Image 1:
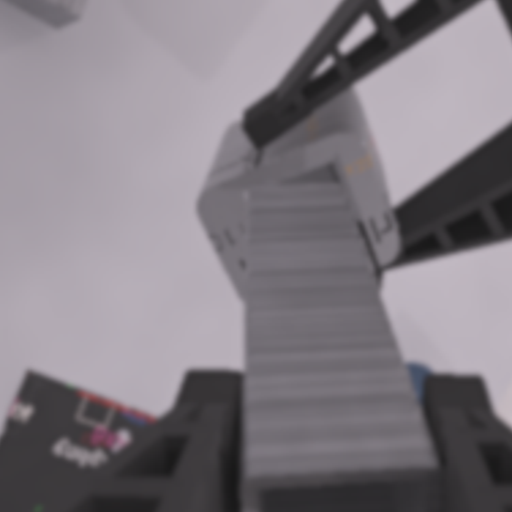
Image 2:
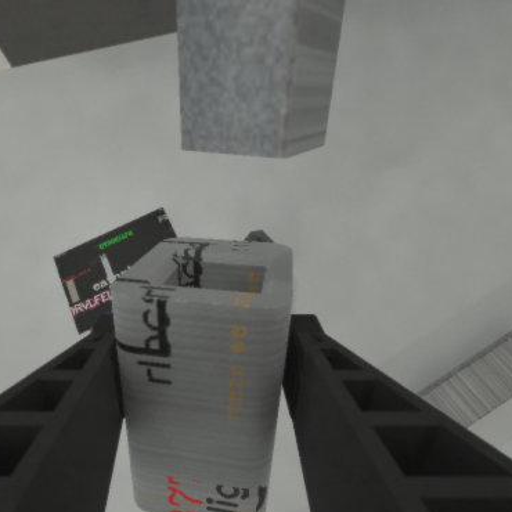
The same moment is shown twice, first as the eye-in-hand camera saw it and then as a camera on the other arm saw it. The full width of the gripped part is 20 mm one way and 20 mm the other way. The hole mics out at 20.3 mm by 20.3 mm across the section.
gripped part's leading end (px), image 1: [296, 232]
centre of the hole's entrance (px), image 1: [308, 219]
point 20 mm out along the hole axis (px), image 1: [307, 252]
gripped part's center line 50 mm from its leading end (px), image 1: [313, 347]
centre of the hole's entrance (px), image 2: [216, 268]
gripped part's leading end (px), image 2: [255, 147]
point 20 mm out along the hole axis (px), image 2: [219, 167]
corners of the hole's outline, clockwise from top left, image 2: [182, 252], [267, 258], [261, 289], [156, 280]
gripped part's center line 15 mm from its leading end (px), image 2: [260, 44]
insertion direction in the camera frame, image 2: [-0.01, 0.89, 0.46]
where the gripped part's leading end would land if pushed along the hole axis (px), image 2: [247, 271]
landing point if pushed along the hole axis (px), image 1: [299, 193]

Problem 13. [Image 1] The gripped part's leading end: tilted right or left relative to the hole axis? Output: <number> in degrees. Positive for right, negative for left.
-4

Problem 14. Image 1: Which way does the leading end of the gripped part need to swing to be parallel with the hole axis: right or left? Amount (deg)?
right, 4 degrees

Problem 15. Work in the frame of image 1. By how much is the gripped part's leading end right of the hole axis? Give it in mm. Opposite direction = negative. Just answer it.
-2

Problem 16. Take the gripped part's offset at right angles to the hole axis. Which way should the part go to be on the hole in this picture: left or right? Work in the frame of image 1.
right

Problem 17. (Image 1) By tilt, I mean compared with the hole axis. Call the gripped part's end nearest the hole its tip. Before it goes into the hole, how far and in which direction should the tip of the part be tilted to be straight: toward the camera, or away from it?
2° toward the camera

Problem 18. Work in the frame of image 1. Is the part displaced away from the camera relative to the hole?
No

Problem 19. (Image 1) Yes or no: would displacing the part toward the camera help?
No

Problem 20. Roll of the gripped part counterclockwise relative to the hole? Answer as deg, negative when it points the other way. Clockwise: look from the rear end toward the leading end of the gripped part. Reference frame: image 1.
-21

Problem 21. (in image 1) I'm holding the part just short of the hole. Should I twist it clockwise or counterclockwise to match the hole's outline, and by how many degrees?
Counterclockwise, 21 degrees.

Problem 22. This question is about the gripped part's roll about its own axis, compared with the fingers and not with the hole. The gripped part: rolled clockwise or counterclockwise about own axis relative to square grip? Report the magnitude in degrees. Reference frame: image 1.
counterclockwise, 1 degree
